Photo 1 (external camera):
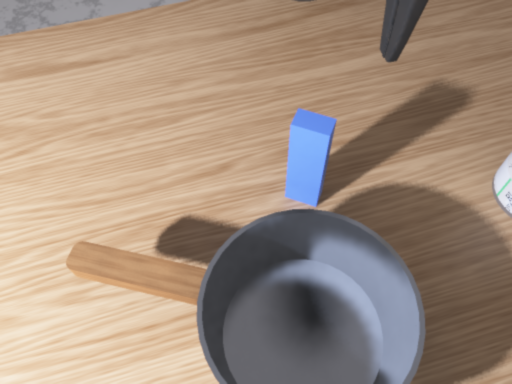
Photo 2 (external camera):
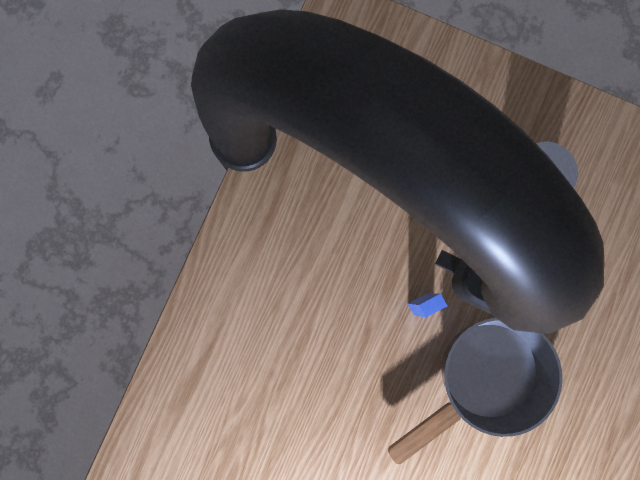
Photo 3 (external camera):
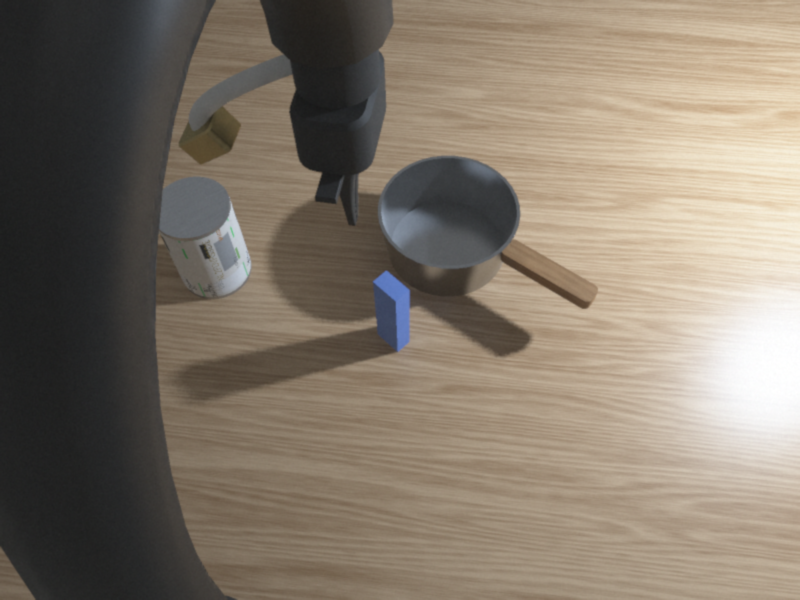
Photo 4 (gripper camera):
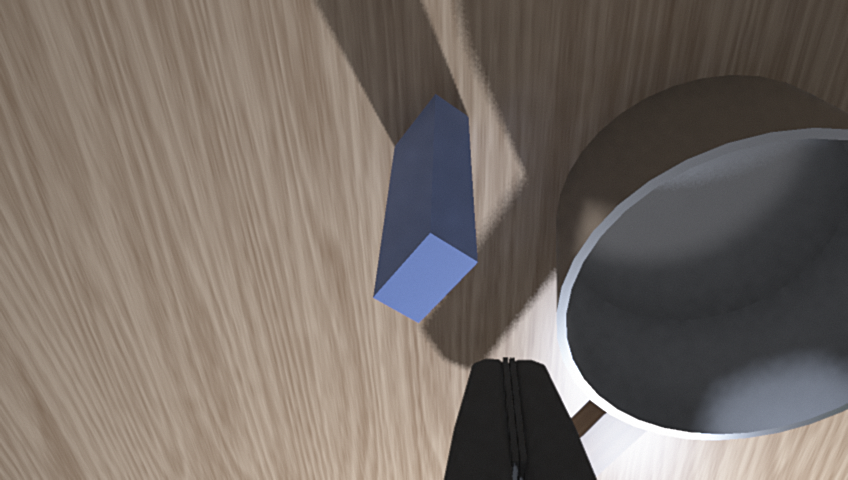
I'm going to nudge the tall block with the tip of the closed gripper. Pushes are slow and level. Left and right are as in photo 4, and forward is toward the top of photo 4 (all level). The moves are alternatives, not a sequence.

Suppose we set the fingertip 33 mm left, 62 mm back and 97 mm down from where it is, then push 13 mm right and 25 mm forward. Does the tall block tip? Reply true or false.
true

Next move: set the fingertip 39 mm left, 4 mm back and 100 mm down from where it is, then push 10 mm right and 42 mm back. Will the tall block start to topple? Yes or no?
Yes
